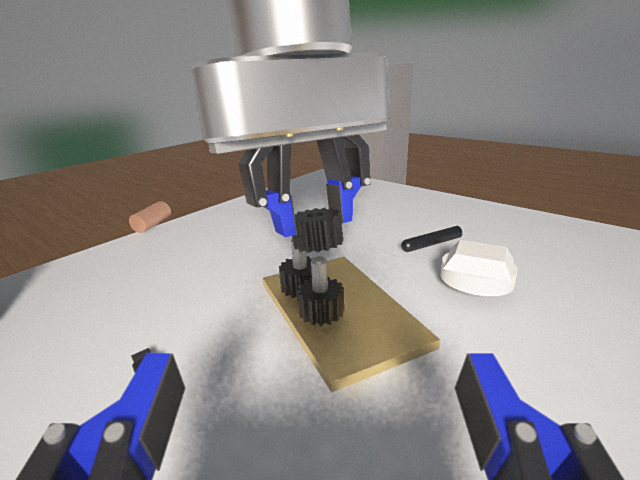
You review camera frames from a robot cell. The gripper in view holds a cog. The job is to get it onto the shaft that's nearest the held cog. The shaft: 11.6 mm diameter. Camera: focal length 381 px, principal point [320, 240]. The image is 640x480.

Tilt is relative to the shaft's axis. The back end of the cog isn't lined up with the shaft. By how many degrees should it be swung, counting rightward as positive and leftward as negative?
+4°
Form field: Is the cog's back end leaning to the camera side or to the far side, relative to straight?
The back end leans 7° to the far side.
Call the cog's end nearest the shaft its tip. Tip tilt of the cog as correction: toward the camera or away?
As correction, the tip should be tilted 7° away from the camera.
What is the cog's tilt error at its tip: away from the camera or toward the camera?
The tip is off by 7° toward the camera.
